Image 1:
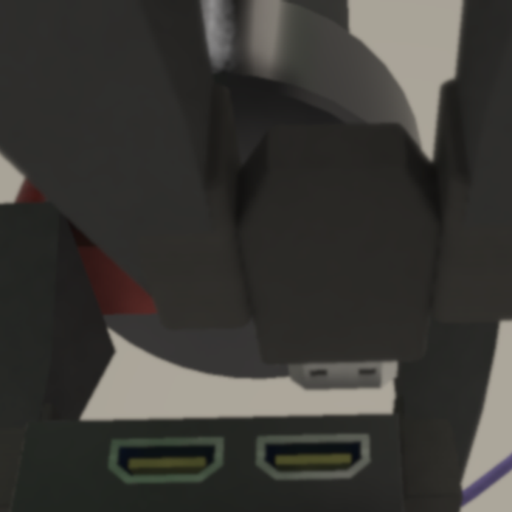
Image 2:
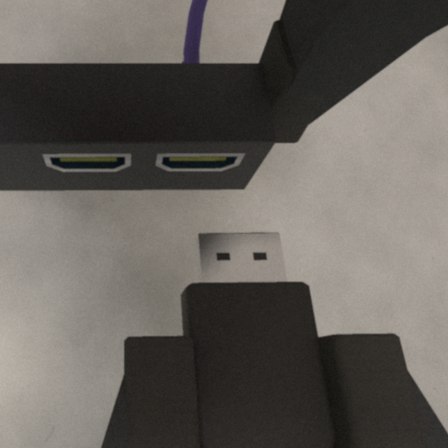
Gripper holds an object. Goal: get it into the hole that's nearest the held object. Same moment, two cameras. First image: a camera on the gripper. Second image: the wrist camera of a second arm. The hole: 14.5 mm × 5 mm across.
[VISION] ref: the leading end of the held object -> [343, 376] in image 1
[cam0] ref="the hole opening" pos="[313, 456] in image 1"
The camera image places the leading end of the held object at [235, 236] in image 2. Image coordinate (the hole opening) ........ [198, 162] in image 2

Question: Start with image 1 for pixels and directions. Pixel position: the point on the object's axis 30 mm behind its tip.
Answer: [338, 205]
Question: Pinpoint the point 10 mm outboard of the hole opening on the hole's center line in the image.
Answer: [309, 422]
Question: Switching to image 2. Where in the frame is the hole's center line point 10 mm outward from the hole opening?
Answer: [202, 209]
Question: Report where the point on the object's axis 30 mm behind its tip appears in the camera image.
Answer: [257, 427]
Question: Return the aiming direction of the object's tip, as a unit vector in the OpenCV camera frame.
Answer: [-0.01, -0.93, 0.37]
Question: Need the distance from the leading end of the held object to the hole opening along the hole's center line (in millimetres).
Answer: 16.5 mm
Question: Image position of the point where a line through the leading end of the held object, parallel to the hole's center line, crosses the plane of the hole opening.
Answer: [226, 154]
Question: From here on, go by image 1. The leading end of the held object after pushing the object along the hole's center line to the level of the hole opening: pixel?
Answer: [344, 437]
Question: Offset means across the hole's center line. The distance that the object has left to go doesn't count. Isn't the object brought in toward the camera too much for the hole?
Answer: No
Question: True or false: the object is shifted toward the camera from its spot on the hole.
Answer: False
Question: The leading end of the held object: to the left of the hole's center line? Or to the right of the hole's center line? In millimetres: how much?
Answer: right, 5.0 mm
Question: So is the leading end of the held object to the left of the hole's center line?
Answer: no
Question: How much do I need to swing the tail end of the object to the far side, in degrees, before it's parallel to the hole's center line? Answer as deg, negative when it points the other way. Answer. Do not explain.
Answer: 0
